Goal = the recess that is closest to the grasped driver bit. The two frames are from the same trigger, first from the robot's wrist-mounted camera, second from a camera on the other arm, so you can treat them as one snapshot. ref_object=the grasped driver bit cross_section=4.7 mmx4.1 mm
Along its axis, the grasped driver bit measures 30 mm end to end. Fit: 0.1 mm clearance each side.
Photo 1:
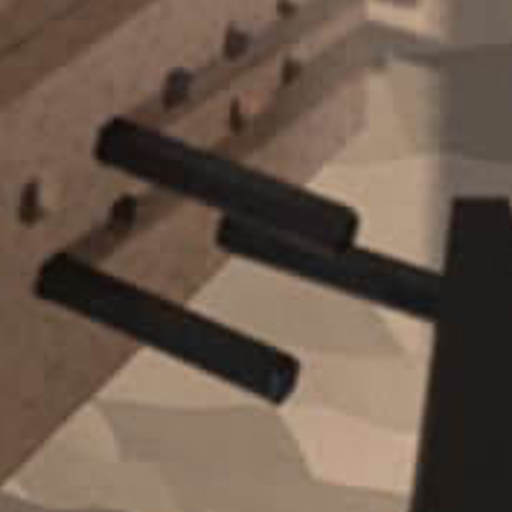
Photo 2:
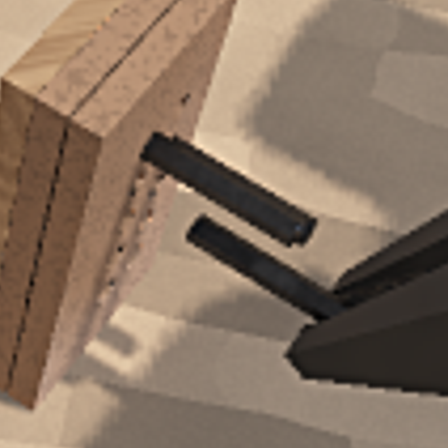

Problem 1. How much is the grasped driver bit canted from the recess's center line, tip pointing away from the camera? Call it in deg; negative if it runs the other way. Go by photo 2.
-3
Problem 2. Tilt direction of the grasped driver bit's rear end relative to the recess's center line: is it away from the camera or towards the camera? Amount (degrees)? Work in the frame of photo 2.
3° away
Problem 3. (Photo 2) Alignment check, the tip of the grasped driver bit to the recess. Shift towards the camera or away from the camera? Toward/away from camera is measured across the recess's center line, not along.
towards
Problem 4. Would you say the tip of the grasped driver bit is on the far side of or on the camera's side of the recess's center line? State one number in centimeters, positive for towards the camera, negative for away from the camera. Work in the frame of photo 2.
-0.3
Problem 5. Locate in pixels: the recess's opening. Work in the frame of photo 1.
[123, 215]
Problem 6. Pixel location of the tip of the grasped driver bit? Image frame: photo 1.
[226, 227]
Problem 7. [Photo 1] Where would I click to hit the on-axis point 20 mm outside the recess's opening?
[304, 291]
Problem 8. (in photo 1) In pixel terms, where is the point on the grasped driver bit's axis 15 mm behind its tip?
[370, 276]
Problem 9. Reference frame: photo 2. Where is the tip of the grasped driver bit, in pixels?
[192, 226]
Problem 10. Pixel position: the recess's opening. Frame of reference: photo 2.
[137, 184]
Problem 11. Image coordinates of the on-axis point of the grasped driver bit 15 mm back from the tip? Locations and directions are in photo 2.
[281, 280]
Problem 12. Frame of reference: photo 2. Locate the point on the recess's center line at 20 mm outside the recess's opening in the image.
[254, 255]
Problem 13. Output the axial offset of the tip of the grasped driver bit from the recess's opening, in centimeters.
1.0
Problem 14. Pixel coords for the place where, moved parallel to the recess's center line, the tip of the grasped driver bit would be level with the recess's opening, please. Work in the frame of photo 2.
[136, 191]
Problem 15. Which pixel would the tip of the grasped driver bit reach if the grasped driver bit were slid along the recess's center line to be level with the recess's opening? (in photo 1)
[141, 192]
